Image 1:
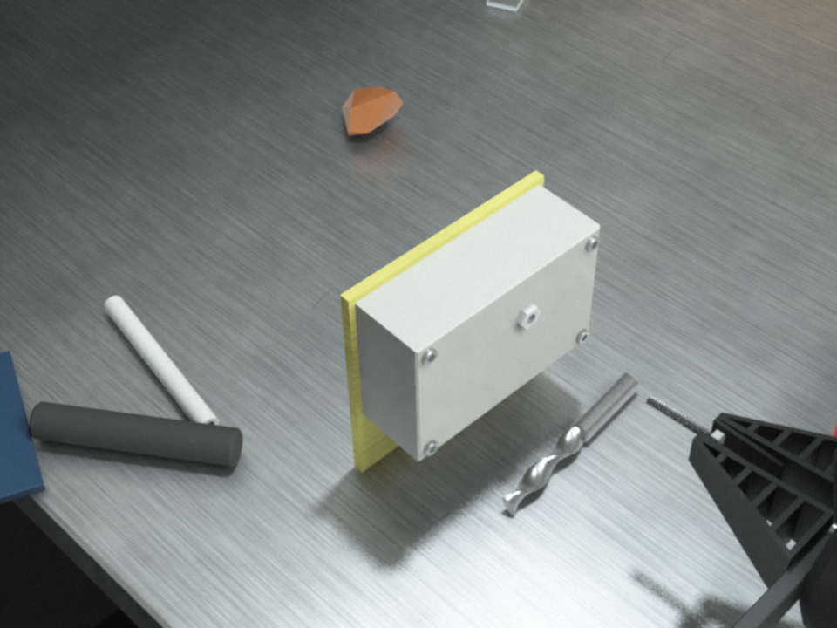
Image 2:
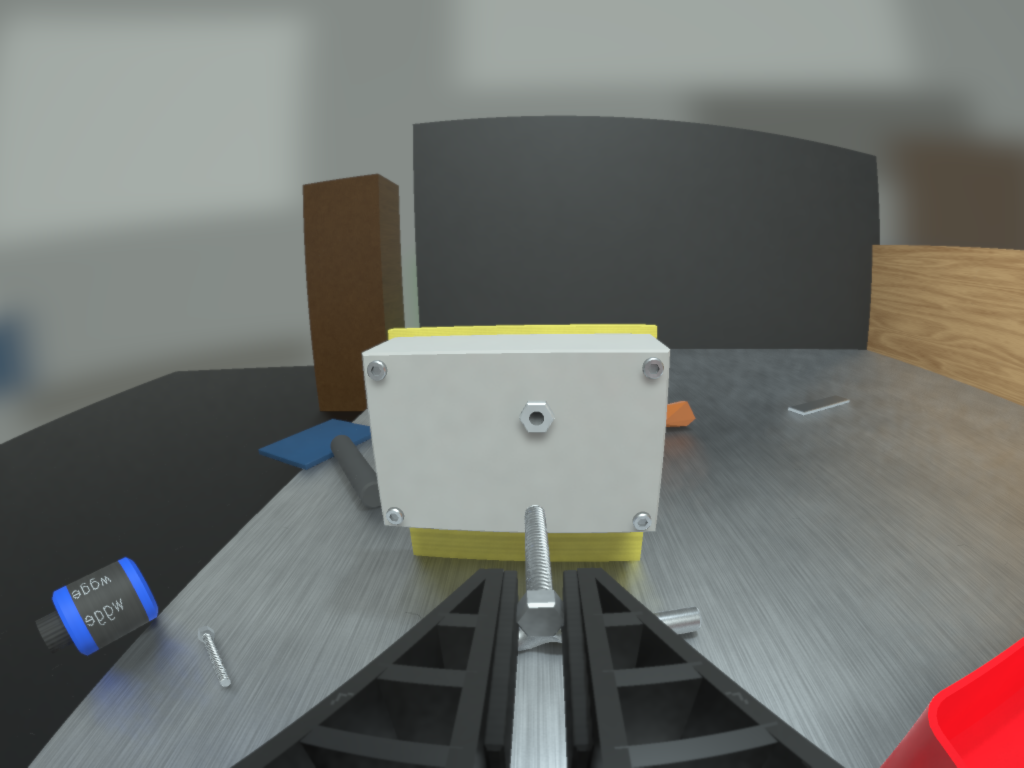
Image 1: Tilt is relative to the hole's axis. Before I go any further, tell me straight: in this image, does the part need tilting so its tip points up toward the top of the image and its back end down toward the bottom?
Yes
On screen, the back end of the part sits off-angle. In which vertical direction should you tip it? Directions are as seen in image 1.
Down
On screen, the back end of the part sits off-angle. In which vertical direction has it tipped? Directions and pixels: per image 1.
Up
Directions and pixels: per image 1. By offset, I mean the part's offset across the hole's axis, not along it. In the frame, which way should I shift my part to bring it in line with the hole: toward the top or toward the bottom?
bottom
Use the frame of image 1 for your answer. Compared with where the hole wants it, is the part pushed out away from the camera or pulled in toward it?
Pushed out
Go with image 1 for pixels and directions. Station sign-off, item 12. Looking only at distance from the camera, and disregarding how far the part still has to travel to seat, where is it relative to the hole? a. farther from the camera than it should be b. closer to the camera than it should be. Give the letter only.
a
